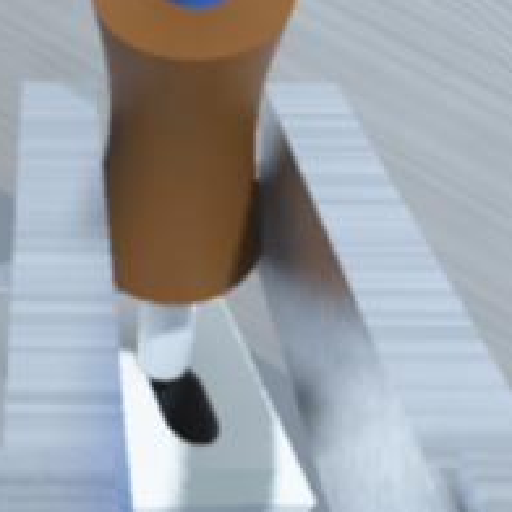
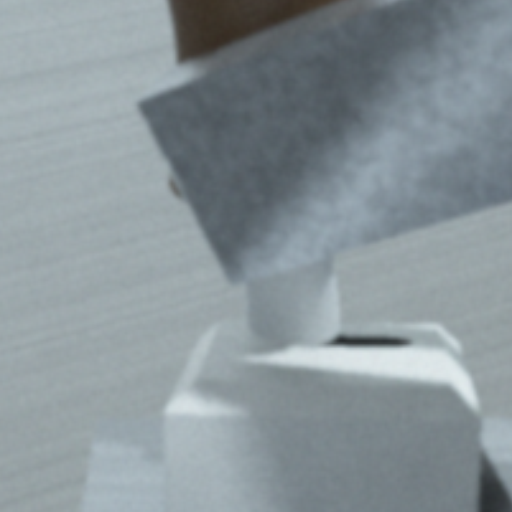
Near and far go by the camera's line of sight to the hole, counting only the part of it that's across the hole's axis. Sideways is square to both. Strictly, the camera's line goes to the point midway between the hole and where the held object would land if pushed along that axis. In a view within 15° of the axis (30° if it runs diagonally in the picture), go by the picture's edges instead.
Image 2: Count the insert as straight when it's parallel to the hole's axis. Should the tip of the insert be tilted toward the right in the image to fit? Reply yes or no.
no
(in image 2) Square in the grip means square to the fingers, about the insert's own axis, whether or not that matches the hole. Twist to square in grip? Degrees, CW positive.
-10°
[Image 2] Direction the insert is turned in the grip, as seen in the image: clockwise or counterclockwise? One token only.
clockwise
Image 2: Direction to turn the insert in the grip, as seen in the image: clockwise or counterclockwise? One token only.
counterclockwise
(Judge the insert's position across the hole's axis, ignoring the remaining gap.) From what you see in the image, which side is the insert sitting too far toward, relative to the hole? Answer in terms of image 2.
The left
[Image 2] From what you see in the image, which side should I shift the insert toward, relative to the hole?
The right
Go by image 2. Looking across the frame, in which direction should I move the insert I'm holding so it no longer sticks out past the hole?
To the right.
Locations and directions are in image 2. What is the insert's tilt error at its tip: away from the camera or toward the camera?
The tip is off by 19° away from the camera.
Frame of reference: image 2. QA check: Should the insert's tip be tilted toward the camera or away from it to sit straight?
The tip should be tilted 19° toward the camera.
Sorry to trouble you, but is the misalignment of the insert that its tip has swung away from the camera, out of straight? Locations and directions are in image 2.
Yes
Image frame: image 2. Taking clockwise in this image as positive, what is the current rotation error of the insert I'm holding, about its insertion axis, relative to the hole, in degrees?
+27°
